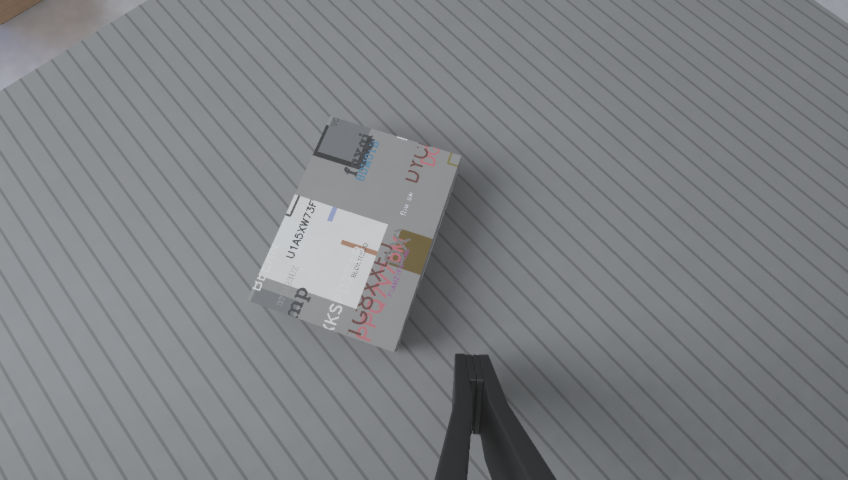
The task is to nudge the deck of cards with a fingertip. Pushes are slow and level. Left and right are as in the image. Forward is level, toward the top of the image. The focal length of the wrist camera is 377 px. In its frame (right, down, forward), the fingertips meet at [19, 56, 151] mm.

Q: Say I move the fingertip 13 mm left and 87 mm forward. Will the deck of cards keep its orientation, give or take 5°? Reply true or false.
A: false

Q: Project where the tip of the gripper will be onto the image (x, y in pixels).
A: [436, 179]

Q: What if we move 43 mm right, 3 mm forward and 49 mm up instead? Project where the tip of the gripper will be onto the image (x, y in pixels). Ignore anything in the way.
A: [645, 385]

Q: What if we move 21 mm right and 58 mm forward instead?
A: [514, 240]

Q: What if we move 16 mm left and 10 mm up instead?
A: [430, 381]
